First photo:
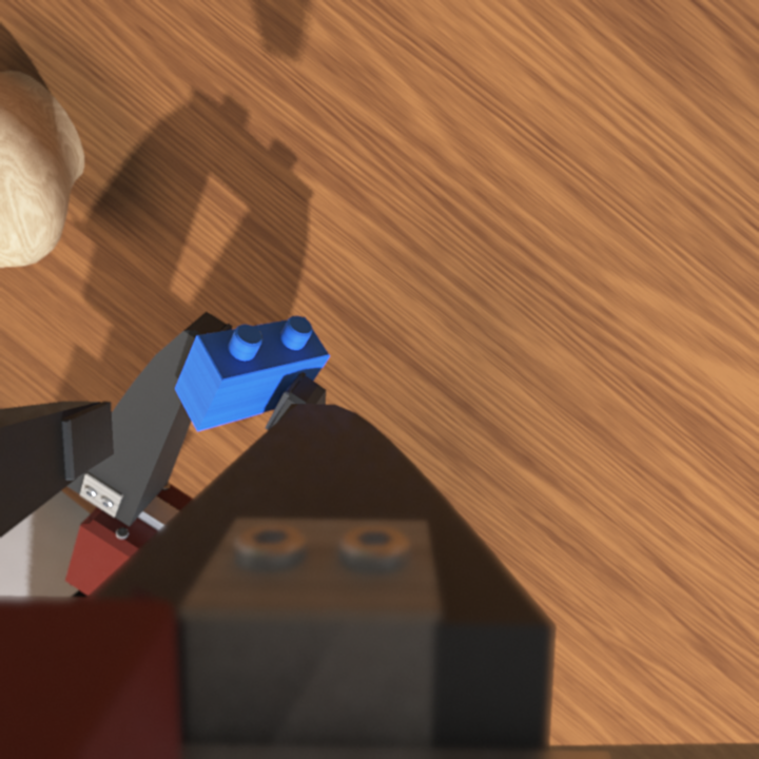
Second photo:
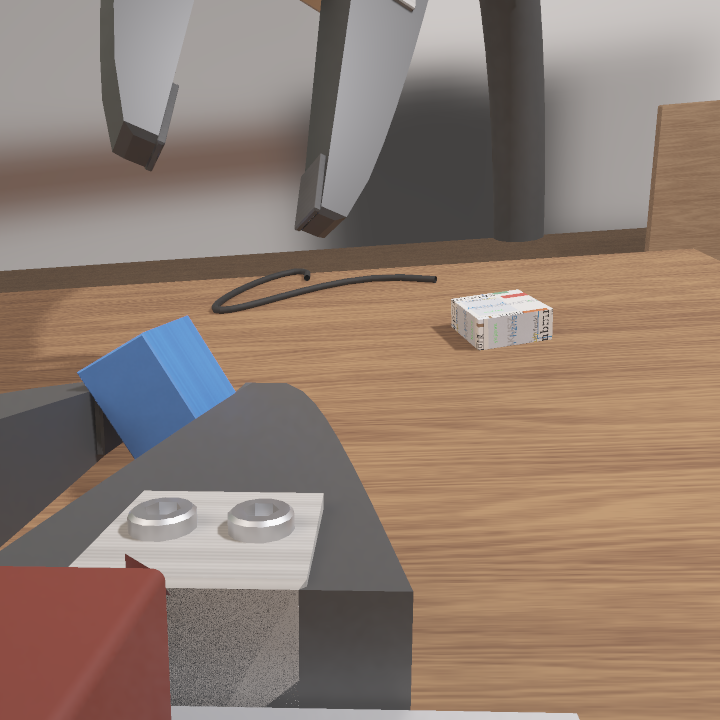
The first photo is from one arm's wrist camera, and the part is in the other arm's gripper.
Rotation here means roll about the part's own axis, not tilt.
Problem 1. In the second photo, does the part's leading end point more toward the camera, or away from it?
away

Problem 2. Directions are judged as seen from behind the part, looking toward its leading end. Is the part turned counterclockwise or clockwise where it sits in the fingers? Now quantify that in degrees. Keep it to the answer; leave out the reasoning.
counterclockwise, 30.6°

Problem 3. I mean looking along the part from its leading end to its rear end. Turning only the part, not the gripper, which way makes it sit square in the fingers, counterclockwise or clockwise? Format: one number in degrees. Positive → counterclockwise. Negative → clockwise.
30.6
